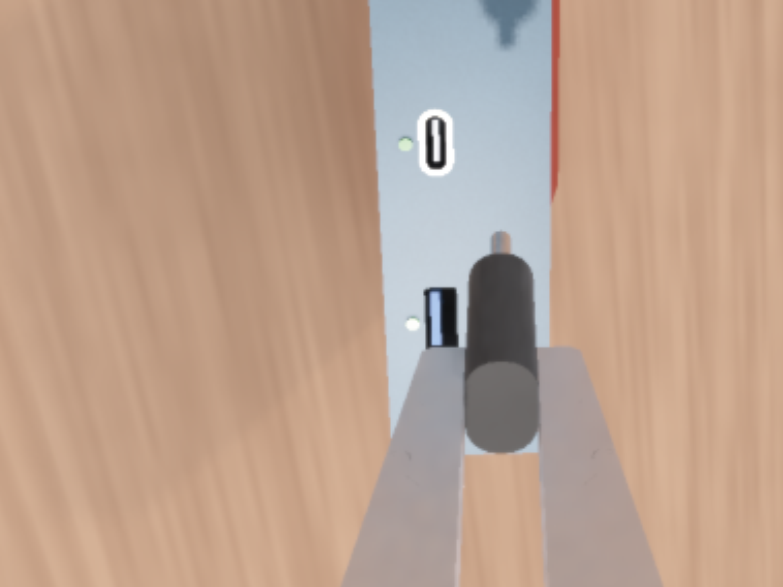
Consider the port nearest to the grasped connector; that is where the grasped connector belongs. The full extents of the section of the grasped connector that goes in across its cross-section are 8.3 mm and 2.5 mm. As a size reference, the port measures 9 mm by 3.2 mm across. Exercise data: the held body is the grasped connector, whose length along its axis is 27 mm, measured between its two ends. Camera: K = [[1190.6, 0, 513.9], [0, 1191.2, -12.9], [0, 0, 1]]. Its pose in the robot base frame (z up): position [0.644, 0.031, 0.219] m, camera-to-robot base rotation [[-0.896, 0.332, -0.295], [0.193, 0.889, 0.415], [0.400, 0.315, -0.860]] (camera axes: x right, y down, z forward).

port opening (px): (435, 143)
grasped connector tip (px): (500, 258)
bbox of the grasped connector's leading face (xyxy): [490, 230, 511, 286]
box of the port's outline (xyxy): [424, 115, 447, 170]
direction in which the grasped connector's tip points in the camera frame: [-0.01, -0.36, 0.93]
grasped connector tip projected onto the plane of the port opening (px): (496, 150)
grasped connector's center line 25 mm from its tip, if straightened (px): (506, 393)

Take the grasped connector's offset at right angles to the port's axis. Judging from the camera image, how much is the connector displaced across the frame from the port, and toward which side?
8.9 mm toward the right

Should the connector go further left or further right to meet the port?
left

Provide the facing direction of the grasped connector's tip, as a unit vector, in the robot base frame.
[-0.38, 0.06, -0.92]

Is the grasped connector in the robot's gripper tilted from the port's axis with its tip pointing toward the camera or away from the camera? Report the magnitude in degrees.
toward, 1 degree

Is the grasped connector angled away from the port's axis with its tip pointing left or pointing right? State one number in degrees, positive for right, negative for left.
1

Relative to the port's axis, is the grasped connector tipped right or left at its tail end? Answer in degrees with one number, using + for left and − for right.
1

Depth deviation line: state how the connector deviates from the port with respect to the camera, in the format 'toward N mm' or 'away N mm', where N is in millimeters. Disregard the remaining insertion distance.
away 1.2 mm

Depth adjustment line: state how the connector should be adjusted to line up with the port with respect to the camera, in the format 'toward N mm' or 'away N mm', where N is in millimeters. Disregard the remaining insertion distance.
toward 1.2 mm

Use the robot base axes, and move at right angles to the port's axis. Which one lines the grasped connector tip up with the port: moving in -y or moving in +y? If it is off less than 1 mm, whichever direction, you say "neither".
-y

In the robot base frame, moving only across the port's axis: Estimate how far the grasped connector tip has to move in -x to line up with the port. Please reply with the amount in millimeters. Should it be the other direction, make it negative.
-7.7

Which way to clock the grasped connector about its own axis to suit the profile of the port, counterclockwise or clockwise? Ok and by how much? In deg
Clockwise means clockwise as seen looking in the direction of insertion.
0 degrees
